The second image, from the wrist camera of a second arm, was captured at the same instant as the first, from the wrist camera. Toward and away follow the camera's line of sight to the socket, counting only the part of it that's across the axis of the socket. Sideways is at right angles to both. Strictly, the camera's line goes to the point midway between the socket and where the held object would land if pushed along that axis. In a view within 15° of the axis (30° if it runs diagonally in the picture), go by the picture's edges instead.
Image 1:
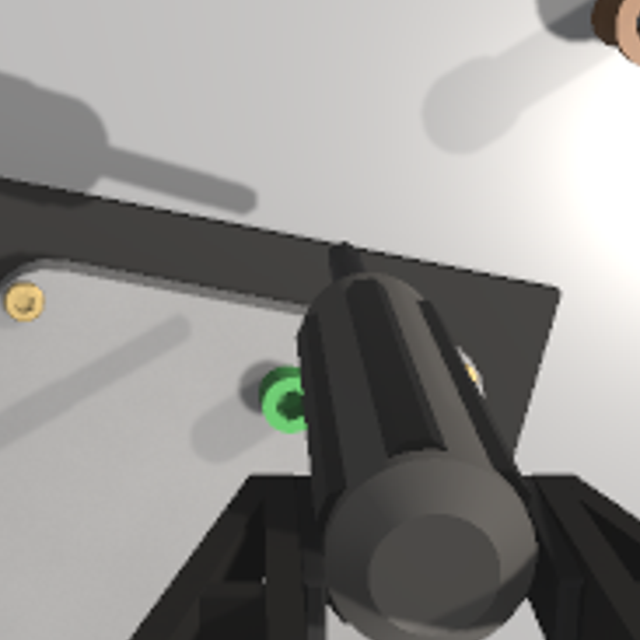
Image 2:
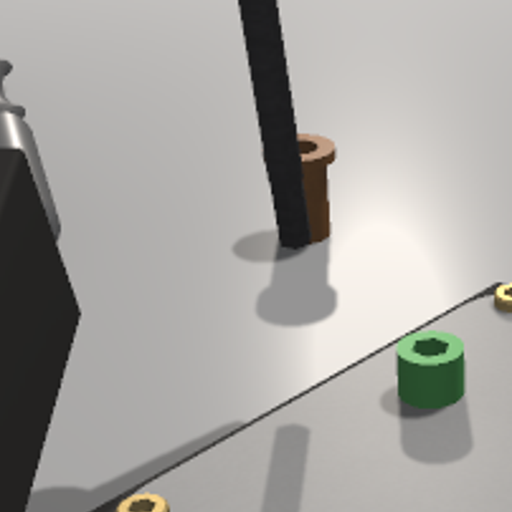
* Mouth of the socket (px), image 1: (291, 405)
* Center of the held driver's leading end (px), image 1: (343, 256)
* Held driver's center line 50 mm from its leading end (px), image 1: (368, 343)
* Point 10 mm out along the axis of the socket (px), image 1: (300, 426)
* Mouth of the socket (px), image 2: (430, 347)
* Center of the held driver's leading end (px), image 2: (296, 242)
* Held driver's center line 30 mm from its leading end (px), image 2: (263, 39)
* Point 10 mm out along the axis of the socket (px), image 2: (428, 279)
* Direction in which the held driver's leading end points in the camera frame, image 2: [0.05, 0.83, 0.55]
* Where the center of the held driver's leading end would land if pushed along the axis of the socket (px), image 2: (299, 288)
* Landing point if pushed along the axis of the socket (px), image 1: (335, 246)
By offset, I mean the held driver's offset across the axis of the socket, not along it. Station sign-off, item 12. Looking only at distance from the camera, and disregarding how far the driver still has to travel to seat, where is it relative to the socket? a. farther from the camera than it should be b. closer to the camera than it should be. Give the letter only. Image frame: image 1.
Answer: b
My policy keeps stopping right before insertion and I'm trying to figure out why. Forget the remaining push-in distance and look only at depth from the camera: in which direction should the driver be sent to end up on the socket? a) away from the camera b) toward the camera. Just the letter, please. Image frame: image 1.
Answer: a
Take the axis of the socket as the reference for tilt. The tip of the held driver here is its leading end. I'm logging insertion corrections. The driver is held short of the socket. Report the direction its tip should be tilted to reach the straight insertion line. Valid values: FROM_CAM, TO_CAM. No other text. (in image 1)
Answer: TO_CAM
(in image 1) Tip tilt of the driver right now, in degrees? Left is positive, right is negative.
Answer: -5°
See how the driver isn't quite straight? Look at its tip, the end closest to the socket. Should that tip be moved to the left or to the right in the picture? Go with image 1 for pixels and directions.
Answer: Left
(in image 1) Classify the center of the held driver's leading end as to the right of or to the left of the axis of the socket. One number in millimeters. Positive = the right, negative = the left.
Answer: 17.2
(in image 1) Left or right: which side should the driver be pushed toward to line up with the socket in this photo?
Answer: left
